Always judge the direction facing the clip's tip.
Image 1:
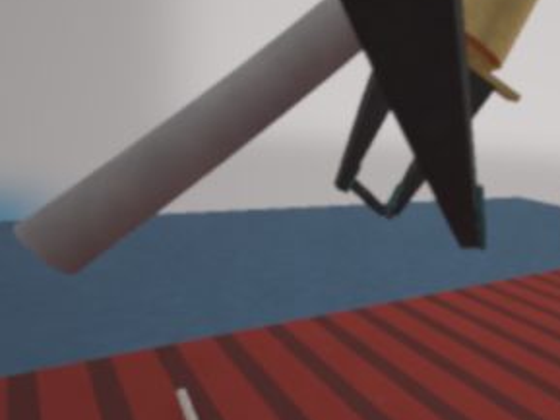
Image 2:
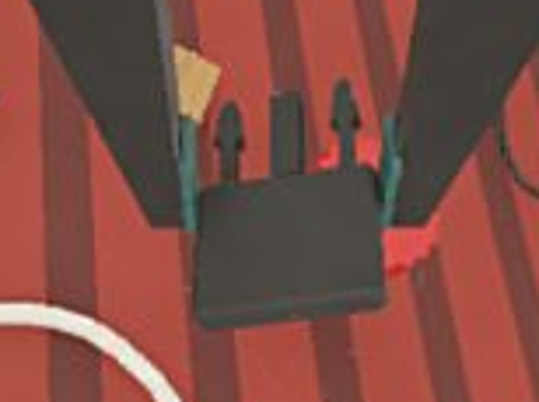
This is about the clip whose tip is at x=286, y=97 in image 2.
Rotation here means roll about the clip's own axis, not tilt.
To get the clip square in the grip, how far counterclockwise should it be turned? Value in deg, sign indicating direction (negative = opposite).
17

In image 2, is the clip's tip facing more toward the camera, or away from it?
away
